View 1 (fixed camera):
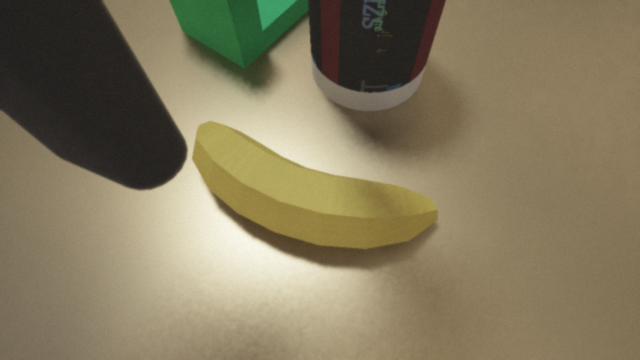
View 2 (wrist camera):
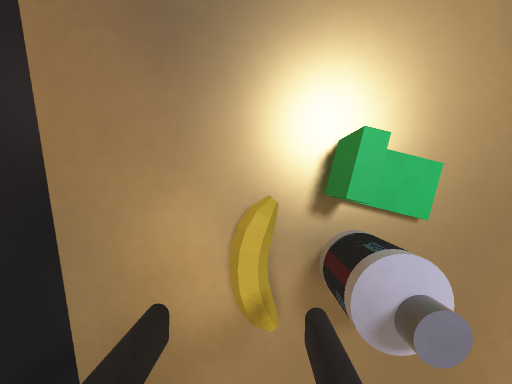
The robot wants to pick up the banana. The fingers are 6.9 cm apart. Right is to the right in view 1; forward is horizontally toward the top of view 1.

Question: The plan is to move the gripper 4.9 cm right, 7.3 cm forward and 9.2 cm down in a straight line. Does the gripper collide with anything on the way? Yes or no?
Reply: Yes
